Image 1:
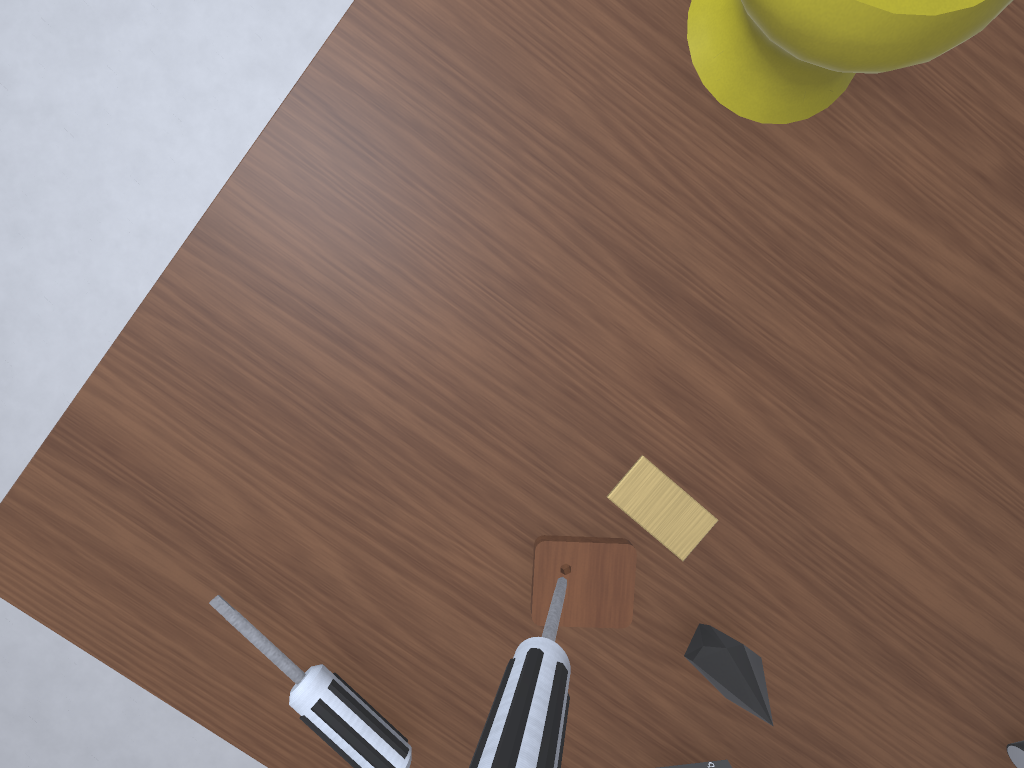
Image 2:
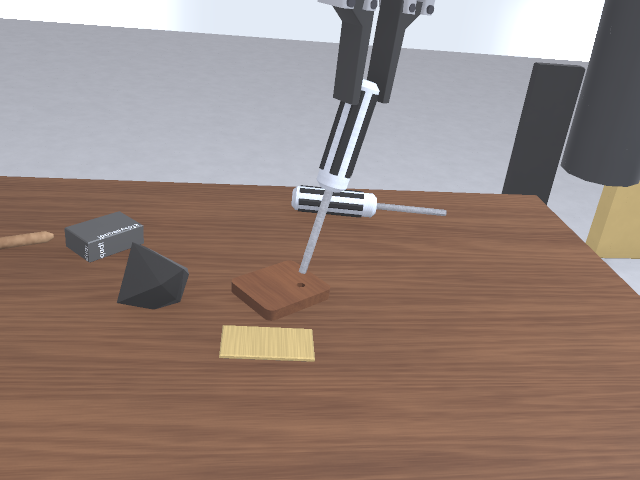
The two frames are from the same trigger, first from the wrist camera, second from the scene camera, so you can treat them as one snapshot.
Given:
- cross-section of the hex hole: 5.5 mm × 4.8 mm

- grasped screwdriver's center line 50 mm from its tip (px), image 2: (328, 192)
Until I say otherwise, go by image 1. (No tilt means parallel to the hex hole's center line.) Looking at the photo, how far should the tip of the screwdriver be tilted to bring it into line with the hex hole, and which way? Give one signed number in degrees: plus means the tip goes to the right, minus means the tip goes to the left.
-14°
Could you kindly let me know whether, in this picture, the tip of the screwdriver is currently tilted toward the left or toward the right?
The tip is tilted toward the right.
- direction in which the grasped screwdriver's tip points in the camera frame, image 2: [-0.30, 0.91, 0.29]
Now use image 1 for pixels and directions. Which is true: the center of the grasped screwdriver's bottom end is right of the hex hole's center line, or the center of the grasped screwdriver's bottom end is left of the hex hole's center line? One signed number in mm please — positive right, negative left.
-3.1
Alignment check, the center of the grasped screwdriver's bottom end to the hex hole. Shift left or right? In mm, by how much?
right, 3.1 mm
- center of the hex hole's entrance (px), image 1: (565, 569)
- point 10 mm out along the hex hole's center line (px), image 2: (302, 270)
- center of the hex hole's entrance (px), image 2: (300, 285)
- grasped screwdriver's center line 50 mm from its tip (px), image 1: (544, 654)
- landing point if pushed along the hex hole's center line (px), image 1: (560, 574)
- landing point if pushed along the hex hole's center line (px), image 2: (301, 281)
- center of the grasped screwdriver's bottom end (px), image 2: (302, 272)
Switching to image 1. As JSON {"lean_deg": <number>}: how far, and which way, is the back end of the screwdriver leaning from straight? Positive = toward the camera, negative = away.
{"lean_deg": 6}
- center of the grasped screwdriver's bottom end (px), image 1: (562, 581)
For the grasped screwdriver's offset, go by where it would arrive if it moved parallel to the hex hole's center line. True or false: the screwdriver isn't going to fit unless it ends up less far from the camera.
True
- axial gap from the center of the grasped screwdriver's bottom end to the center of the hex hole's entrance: 6.5 mm
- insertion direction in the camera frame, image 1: [-0.03, -0.04, 1.00]
